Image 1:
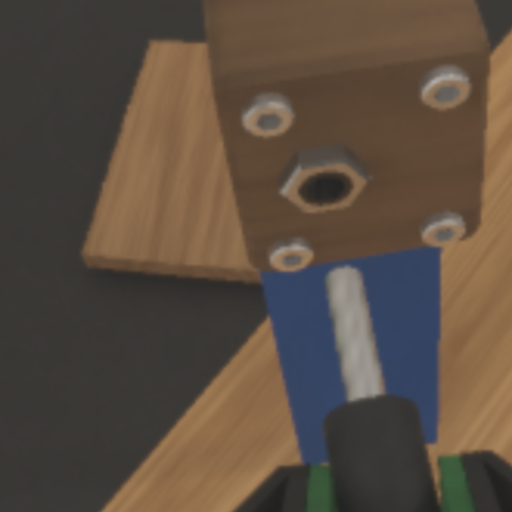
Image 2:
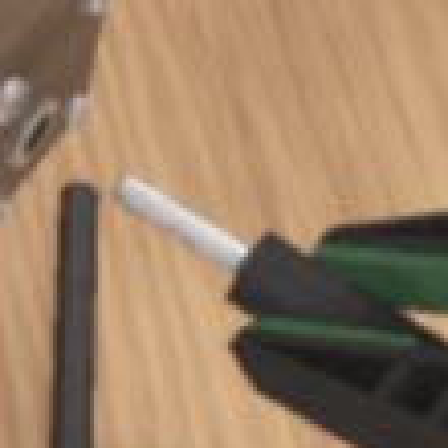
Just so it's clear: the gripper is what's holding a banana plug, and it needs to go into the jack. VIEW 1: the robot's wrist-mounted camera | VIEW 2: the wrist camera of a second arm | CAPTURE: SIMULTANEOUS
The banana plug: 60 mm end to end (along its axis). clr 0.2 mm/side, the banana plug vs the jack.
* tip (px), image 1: (342, 273)
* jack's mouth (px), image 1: (325, 188)
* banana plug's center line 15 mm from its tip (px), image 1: (365, 392)
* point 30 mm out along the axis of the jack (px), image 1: (371, 419)
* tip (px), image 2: (118, 185)
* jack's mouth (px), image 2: (37, 134)
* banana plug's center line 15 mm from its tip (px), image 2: (224, 251)
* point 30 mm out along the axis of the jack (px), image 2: (247, 265)
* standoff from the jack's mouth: 11.9 mm
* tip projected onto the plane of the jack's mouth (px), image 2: (37, 134)
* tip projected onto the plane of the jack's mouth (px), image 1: (325, 188)
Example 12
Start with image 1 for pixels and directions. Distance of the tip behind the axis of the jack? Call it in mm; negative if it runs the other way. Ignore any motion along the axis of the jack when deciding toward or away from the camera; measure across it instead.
0.0
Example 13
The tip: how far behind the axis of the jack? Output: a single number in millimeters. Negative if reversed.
0.0
